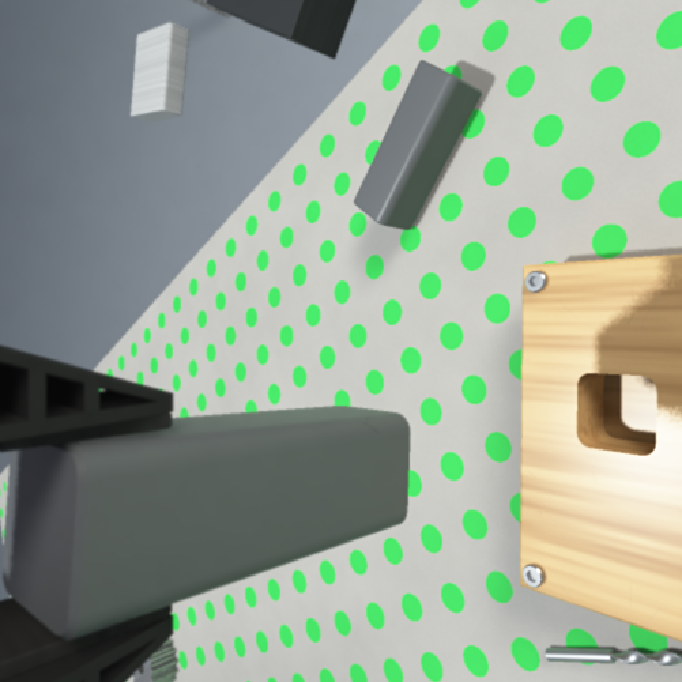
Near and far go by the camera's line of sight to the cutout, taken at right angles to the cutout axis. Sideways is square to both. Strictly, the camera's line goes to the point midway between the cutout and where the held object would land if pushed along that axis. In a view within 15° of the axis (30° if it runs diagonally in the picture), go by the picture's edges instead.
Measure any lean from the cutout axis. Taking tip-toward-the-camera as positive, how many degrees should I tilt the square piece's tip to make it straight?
4 degrees
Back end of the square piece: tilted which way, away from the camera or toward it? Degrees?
Toward the camera, 4°
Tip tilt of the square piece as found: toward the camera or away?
As found, the tip is tilted 4° away from the camera.
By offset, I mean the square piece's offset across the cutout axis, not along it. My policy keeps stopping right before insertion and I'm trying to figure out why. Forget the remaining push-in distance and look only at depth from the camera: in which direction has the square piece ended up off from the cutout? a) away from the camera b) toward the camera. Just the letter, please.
a
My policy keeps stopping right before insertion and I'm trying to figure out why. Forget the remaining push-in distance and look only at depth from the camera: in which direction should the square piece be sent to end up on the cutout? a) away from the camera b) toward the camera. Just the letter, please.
b
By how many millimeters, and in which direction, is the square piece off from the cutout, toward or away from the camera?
17.6 mm away from the camera
